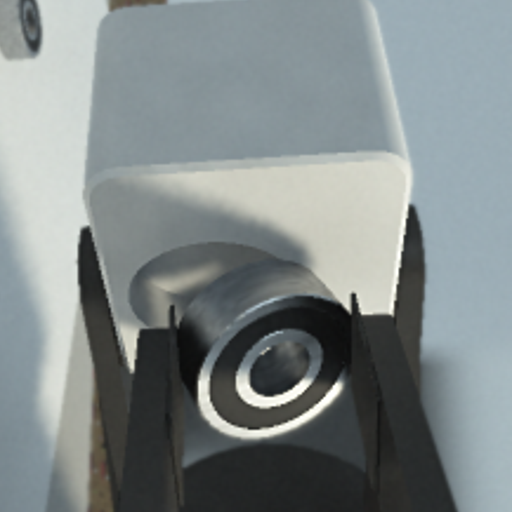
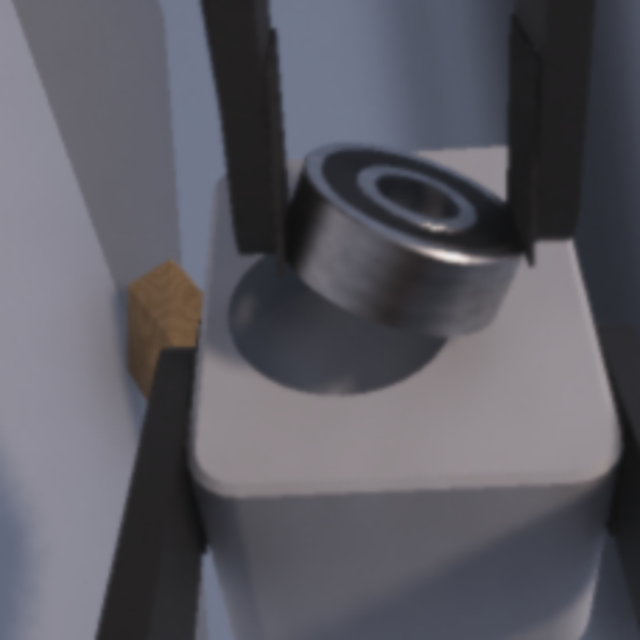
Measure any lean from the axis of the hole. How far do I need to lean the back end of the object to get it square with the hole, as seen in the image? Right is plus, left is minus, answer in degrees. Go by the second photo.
-21.7°

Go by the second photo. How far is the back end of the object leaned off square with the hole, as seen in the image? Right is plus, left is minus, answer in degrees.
21.7°

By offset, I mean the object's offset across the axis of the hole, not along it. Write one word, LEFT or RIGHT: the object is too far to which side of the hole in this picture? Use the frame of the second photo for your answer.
RIGHT

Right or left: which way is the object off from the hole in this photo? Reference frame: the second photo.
It's off to the right.

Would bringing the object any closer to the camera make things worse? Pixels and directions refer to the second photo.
Yes

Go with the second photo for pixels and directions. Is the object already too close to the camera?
Yes

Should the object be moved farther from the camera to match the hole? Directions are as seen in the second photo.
Yes

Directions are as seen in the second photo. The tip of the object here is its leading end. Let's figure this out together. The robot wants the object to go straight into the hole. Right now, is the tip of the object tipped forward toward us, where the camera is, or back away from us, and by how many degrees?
Forward toward us, 16.4 degrees.

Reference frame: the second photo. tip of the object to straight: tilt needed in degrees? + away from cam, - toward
+16.4°
